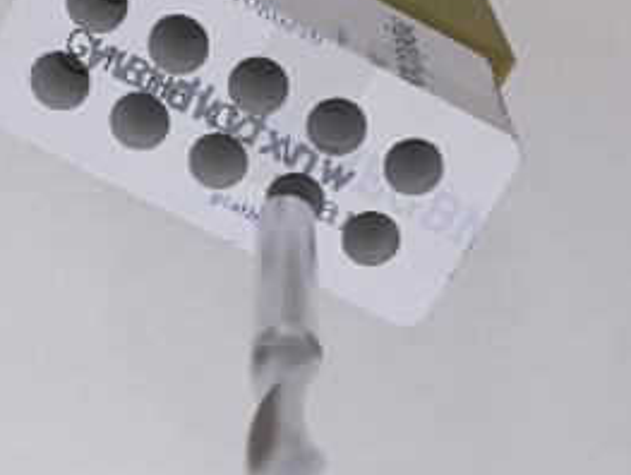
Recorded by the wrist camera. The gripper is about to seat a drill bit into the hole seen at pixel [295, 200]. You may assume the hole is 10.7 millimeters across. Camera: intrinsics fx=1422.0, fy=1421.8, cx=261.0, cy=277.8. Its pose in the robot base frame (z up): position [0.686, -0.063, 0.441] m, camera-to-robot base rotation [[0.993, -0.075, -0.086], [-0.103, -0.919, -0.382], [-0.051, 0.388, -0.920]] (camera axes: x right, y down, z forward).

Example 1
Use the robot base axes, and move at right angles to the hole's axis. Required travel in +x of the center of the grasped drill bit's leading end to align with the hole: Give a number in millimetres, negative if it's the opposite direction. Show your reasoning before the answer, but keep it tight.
Move right ≈ 1.3 mm, along [0.98, -0.18, 0.00]
Move away from the camera ≈ 7.0 mm, along [-0.18, -0.98, 0.00]
x: 1.3 × 0.98 + 7.0 × -0.18 = 0.0 mm
Answer: 0.0
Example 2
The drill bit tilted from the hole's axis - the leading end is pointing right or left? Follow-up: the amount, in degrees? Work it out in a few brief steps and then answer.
Leading end at [285, 220]
50 mm back along its center line: [285, 363]
If it were straight, that would be at [271, 360]
The difference has a component of 14.6 px right
At about 7.94 px/mm, that's 14.6 / 7.94 = 1.8 mm
Its back end leans asin(1.8 / 50) = 2° that way, so its leading end points left
Answer: Left, 2 degrees
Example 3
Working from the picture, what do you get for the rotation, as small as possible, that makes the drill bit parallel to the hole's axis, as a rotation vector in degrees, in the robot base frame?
[-1, -2, 0]
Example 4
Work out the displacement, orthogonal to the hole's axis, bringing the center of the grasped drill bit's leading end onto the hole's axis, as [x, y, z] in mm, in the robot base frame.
[0.0, -7.1, 0.0]
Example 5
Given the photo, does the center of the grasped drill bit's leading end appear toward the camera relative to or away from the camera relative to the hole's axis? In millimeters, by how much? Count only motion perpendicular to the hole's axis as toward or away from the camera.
Toward, 7.0 mm
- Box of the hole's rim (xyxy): [265, 172, 324, 228]
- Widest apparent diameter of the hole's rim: 60 px
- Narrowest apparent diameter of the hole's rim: 56 px
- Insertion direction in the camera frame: [0.05, -0.39, 0.92]
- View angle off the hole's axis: 20 degrees
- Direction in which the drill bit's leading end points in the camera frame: [0.01, -0.40, 0.92]
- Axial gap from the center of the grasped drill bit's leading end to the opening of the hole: 29.2 mm
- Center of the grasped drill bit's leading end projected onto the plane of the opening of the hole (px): [291, 163]
